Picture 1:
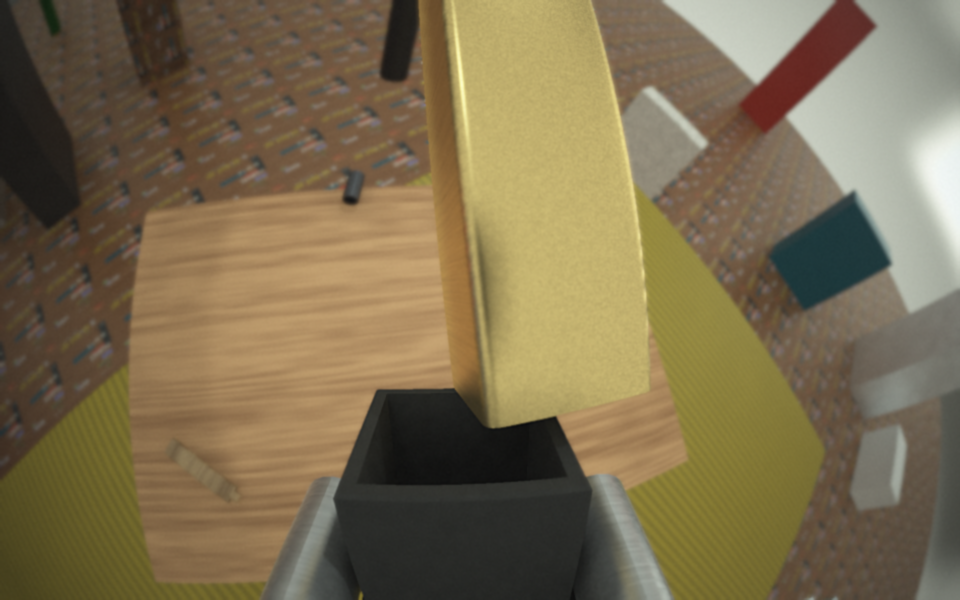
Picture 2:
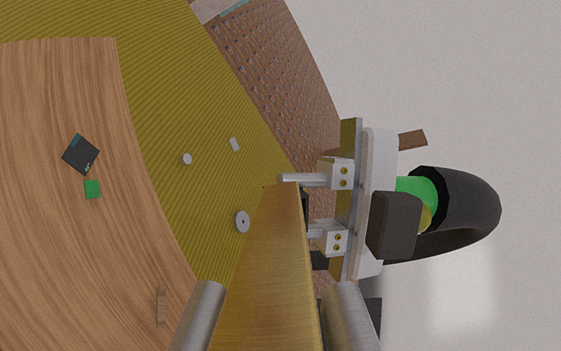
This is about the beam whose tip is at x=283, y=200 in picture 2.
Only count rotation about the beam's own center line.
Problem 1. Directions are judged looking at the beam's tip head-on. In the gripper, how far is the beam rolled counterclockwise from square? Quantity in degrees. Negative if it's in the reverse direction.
-10
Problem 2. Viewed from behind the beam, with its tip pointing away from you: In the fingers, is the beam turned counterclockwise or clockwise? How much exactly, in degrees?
10° counterclockwise
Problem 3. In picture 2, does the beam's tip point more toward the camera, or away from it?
Away
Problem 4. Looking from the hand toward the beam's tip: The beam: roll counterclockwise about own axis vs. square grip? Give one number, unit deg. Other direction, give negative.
10
